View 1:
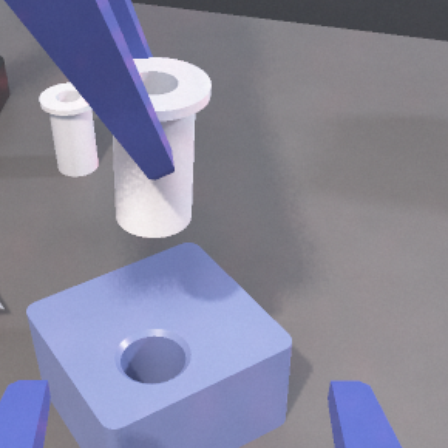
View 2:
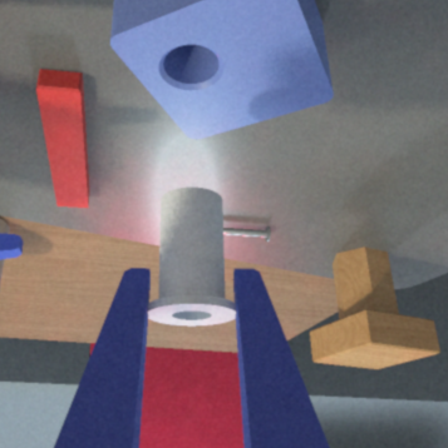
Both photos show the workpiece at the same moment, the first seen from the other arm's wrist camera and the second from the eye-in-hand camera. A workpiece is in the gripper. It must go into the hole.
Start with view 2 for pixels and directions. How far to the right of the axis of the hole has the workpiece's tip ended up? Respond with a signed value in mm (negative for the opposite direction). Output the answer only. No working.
0.0
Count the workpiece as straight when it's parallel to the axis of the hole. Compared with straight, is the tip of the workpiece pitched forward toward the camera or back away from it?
The tip is pitched forward toward the camera.
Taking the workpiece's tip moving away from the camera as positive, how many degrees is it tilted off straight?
-3°
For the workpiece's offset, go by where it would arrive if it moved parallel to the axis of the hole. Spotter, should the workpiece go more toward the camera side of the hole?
Yes
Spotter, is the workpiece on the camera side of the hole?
No
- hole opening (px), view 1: [152, 355]
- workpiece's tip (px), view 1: [153, 214]
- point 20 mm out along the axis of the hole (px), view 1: [147, 294]
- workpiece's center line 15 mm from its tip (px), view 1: [153, 152]
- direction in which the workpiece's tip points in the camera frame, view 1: [-0.02, 0.74, 0.67]
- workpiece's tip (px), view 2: [191, 201]
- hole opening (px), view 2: [191, 68]
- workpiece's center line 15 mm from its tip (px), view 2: [191, 255]
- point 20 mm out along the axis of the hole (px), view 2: [191, 124]
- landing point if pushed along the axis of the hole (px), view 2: [191, 75]
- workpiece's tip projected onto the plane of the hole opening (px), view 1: [163, 354]
